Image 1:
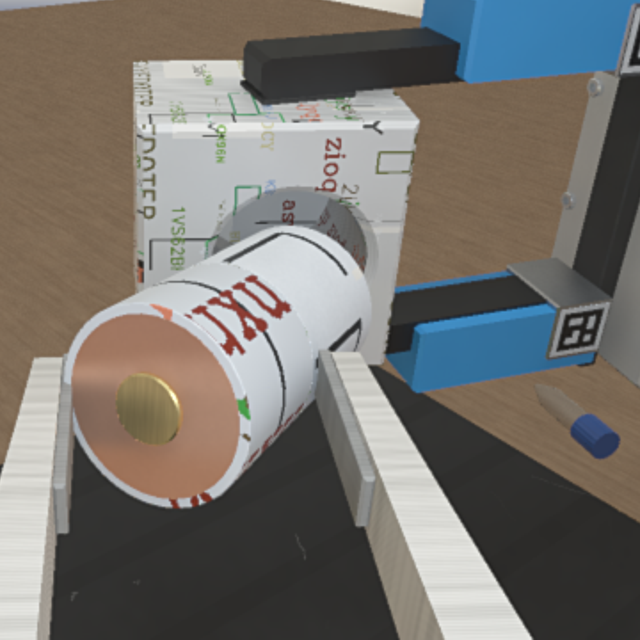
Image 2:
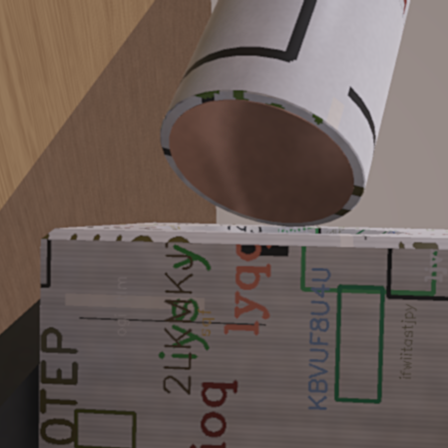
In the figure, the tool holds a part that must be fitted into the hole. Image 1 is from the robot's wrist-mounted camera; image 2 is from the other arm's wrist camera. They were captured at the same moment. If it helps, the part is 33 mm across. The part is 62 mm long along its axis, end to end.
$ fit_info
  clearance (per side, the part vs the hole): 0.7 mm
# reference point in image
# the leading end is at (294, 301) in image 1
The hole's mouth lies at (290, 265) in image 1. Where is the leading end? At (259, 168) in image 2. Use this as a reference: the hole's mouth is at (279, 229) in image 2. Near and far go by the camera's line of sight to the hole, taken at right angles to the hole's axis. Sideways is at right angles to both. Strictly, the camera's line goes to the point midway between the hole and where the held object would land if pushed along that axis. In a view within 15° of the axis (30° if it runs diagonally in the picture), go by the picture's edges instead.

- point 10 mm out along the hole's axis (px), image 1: (299, 290)
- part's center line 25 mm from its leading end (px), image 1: (246, 337)
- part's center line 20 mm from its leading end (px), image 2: (290, 77)
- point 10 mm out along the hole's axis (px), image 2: (280, 164)
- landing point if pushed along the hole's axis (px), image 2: (257, 228)
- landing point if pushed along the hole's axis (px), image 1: (287, 279)
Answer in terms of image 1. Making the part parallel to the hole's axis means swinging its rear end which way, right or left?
right
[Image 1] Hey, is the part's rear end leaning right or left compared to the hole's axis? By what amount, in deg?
25 deg left
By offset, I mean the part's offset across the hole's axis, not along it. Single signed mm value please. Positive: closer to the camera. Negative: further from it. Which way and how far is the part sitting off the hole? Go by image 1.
-3
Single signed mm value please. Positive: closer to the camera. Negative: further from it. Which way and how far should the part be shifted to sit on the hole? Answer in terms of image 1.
3
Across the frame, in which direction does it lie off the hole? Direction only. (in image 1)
left
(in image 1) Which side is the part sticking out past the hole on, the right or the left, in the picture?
left
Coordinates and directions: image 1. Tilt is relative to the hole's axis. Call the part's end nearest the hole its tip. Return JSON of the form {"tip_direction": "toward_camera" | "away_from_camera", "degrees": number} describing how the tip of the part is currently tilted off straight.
{"tip_direction": "away_from_camera", "degrees": 25}
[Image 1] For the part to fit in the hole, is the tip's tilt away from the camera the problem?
Yes
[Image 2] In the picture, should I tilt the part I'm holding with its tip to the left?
No
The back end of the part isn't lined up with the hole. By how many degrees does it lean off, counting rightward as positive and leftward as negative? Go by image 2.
+14°
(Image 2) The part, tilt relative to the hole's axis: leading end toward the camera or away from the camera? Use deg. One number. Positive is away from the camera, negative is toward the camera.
-32
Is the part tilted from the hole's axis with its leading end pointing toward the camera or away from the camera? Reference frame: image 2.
toward
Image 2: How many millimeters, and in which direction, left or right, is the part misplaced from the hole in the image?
3 mm, left
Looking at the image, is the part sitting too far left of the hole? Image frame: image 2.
Yes
